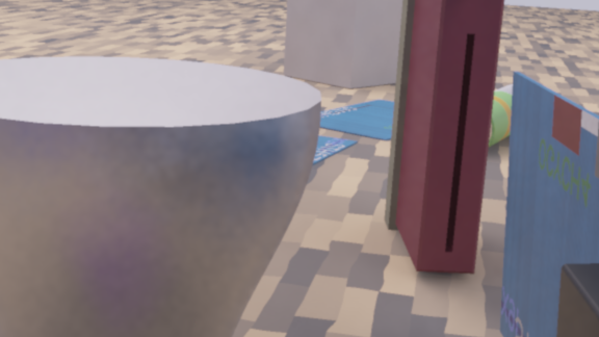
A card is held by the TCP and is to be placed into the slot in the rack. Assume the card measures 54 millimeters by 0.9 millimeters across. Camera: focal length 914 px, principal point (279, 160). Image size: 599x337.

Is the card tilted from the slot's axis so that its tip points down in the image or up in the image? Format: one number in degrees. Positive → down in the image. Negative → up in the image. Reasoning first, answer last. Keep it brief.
Tip at (508, 205)
30 mm back along its center line: (553, 256)
If it were straight, that would be at (553, 256)
The difference has a component of 0.0 px down in the image
At about 5.65 px/mm, that's 0.0 / 5.65 = 0.0 mm
Its rear end leans asin(0.0 / 30) = 0° that way
Answer: 0
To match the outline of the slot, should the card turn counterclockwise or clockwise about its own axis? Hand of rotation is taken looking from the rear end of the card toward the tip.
Clockwise
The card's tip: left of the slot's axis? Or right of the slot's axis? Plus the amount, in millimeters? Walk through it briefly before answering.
Tip at (508, 205), slot at (459, 146)
Gap along the axis ≈ 43.4 mm
Pushed straight in, it lands at (463, 154)
Its miss has a component of 4.5 px right
Scale that way ≈ 4.06 px/mm
Offset = 4.5 / 4.06 = 1.1 mm
Answer: Right, 1.1 mm
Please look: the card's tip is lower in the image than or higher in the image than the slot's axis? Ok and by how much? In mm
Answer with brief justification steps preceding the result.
Tip at (508, 205), slot at (459, 146)
Gap along the axis ≈ 43.4 mm
Pushed straight in, it lands at (463, 154)
Its miss has a component of 8.7 px down in the image
Scale that way ≈ 3.97 px/mm
Offset = 8.7 / 3.97 = 2.2 mm
Answer: Lower, 2.2 mm
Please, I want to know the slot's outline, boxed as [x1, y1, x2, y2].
[445, 35, 474, 250]
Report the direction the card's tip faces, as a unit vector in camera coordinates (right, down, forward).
[-0.01, -0.24, 0.97]
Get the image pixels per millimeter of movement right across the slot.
4.1
